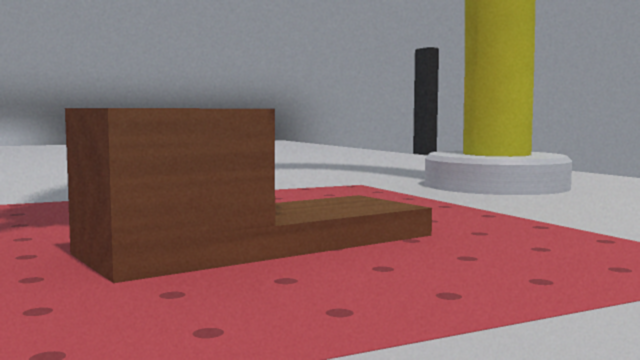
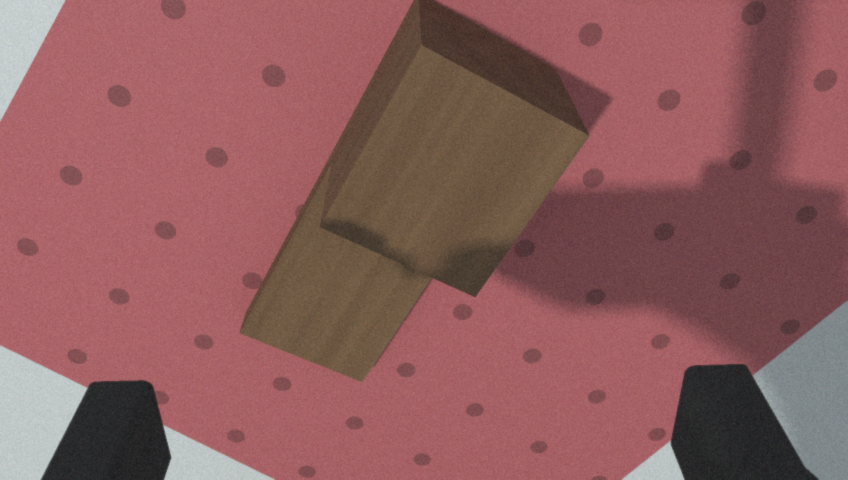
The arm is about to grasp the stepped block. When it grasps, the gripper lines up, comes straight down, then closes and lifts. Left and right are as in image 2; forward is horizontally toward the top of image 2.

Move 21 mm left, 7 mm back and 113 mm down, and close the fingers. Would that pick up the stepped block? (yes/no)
no
